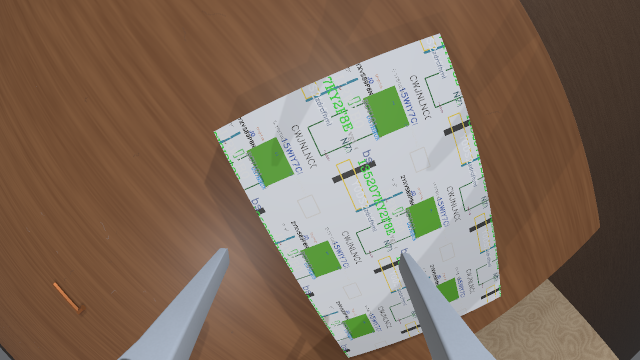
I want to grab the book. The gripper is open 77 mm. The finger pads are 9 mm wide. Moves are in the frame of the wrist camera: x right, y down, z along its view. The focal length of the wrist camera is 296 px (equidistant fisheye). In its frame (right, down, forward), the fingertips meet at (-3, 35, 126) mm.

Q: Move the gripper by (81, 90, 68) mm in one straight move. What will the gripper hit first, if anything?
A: Nothing

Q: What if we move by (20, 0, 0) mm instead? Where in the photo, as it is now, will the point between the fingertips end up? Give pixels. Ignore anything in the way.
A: (360, 259)

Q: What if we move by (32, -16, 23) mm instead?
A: (376, 217)

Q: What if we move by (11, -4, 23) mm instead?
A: (336, 240)

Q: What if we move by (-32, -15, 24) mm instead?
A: (254, 219)
